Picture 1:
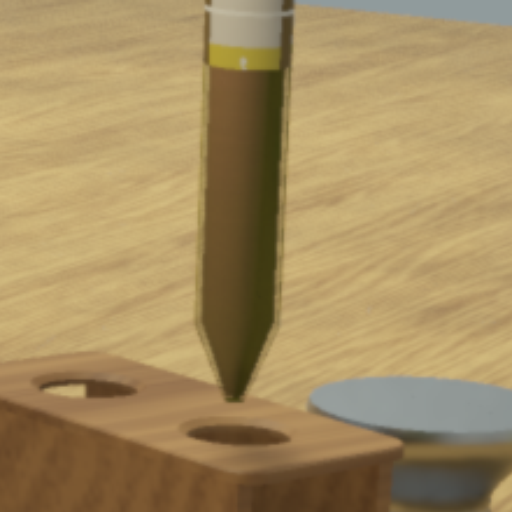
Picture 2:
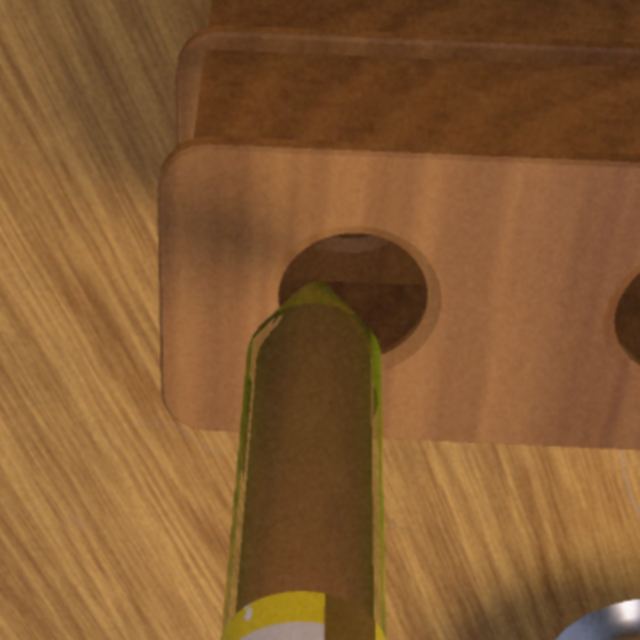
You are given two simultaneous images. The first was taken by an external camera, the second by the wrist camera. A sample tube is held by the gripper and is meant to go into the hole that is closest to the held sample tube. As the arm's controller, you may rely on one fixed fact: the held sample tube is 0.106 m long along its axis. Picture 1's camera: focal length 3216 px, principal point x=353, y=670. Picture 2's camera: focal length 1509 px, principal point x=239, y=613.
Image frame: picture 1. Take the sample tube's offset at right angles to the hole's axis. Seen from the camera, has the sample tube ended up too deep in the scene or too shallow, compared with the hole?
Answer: Too shallow

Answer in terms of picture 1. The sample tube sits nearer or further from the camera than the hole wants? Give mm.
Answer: Nearer, 6.8 mm.

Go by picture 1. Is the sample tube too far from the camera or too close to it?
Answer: Too close to the camera, by 6.8 mm.

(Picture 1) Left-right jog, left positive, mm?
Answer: -1.0 mm

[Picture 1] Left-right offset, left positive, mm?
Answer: 1.0 mm
